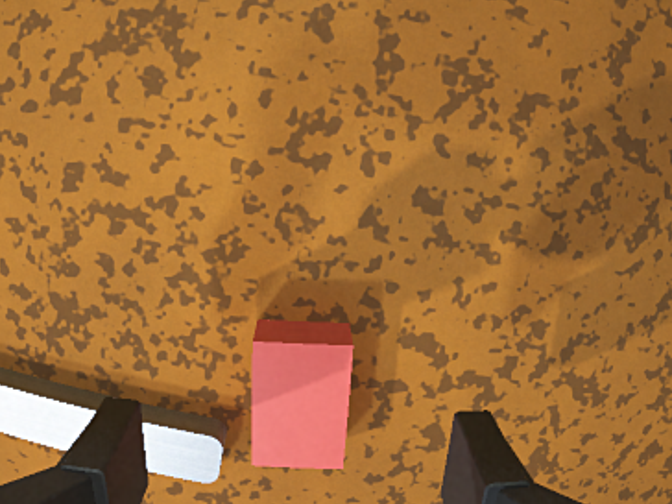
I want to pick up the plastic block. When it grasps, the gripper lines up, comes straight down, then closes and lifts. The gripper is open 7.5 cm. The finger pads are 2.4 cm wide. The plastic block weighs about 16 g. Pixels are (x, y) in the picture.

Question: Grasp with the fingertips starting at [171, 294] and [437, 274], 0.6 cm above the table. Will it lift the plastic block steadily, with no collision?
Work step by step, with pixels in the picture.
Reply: Way in: clear.
The fingers overlap it by 1.0 cm from their tips.
They only catch its edge, so the first finger pushes it aside.
Answer: No.
